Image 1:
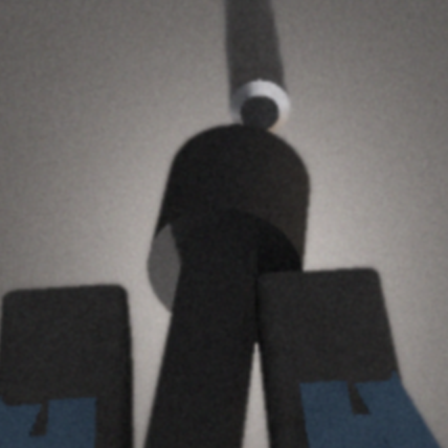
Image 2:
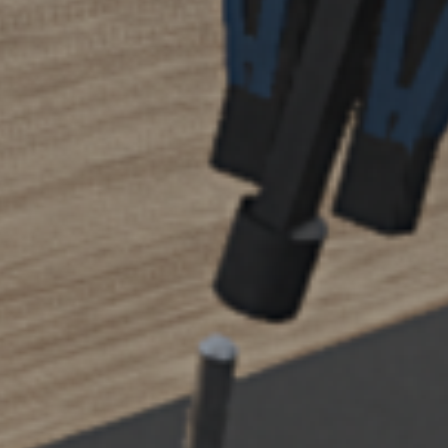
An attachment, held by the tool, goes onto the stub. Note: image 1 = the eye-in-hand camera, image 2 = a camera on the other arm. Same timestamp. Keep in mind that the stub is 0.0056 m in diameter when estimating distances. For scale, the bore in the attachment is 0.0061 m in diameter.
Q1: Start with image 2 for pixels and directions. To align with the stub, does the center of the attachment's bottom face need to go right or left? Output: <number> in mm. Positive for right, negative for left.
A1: -4
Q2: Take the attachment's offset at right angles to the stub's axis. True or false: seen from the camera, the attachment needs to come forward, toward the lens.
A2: True
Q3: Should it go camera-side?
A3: Yes.
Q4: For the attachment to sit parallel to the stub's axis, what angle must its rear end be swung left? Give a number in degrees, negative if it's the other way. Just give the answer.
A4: +9
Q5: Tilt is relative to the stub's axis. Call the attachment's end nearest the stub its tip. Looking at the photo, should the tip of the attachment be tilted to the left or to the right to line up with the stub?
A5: To the right.
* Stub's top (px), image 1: (259,113)
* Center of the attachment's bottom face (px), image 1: (239,183)
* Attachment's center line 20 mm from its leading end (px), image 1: (215,325)
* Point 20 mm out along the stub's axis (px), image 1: (271,217)
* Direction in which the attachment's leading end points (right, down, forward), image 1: [0.11, -0.47, 0.87]
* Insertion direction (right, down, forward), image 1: [-0.01, -0.38, 0.92]
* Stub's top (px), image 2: (219,341)
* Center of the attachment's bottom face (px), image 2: (255,299)
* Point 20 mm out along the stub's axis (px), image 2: (238,212)
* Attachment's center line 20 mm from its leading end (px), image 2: (298,172)
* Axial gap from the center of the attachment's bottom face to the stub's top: 6 mm
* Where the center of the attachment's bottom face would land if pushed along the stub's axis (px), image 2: (249,339)
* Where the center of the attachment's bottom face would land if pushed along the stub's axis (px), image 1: (237,152)
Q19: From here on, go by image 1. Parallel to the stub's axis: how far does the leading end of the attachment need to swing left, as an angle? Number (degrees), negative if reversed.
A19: +8
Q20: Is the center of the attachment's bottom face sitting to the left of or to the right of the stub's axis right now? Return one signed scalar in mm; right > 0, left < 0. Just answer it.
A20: -2
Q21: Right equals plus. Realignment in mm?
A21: 2 mm
